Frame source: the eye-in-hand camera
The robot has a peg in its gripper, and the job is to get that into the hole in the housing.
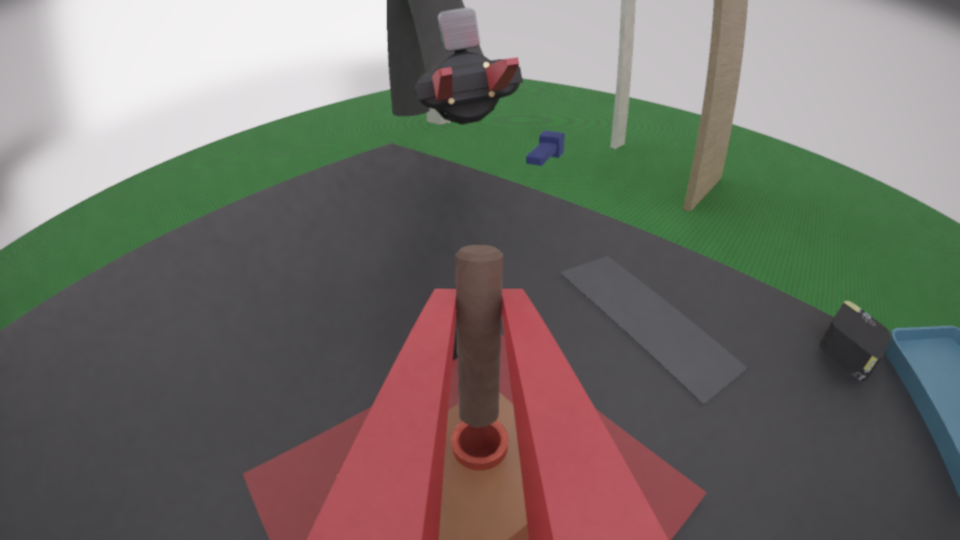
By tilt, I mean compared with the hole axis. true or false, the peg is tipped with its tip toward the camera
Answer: true
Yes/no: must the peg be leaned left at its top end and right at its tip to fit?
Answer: yes
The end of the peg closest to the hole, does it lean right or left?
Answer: It leans left.
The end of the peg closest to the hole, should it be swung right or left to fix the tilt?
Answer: It should be swung right.
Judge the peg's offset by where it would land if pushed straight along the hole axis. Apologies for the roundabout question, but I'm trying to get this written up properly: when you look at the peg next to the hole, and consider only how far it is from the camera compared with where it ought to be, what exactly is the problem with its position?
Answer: It's too far from the camera
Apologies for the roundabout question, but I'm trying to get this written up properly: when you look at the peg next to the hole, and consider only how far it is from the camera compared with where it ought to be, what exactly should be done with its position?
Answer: Move it closer to the camera
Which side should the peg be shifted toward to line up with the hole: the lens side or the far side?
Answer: the lens side
